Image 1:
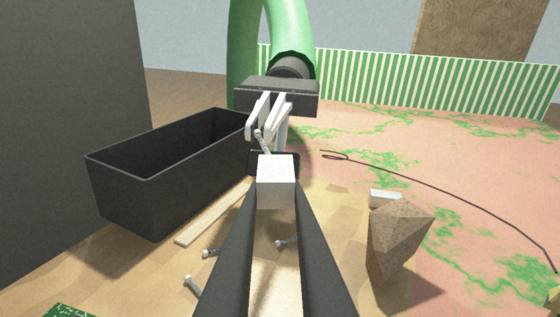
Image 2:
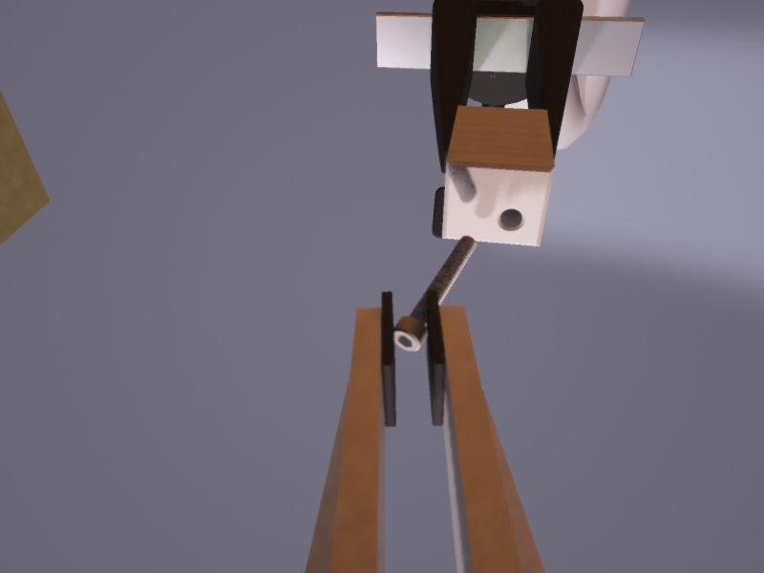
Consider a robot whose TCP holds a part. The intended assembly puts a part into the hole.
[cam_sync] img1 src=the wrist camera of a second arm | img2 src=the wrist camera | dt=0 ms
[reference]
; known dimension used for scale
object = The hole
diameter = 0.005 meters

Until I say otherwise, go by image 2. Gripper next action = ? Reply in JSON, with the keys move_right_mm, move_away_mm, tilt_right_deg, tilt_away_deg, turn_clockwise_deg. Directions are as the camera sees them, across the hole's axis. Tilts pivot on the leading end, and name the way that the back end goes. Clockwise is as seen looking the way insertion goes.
{"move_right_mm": 9.0, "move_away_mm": -2.0, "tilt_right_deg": 20, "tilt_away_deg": -9, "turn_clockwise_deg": 0}
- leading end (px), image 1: (268, 155)
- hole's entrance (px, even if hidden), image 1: (281, 163)
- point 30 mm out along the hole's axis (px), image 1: (280, 143)
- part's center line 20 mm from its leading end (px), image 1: (260, 139)
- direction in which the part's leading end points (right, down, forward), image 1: [0.33, 0.60, -0.73]
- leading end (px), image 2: (468, 241)
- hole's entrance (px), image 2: (511, 219)
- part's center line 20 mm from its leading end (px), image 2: (429, 303)
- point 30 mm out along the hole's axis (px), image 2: (511, 303)
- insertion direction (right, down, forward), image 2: [0.18, -0.61, 0.77]
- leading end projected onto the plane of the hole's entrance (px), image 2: (470, 225)
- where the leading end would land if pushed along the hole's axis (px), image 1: (268, 160)
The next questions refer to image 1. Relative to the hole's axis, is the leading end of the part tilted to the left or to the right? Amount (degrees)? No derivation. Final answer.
19° right
